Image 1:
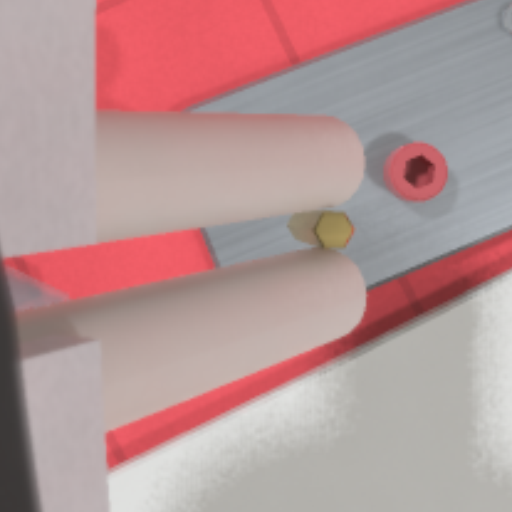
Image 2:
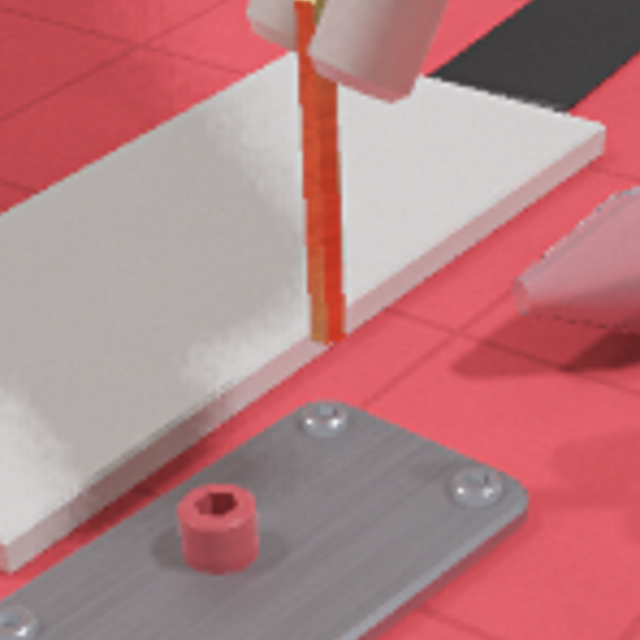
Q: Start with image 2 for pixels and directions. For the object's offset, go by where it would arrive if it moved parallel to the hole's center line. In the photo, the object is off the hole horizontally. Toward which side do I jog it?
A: The left side

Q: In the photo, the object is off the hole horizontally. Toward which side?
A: The right side

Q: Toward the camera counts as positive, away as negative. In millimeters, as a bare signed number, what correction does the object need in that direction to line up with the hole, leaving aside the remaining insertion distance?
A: 13

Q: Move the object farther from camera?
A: No

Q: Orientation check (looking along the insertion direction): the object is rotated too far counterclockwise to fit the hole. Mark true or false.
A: False

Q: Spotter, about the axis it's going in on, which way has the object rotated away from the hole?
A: Clockwise
